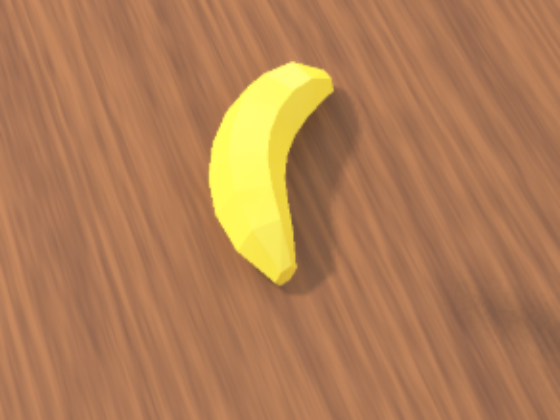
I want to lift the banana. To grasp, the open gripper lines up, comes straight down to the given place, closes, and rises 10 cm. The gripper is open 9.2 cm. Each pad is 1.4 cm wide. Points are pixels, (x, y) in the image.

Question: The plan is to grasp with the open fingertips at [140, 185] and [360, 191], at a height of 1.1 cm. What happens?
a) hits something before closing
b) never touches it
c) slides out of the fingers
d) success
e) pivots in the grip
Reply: d
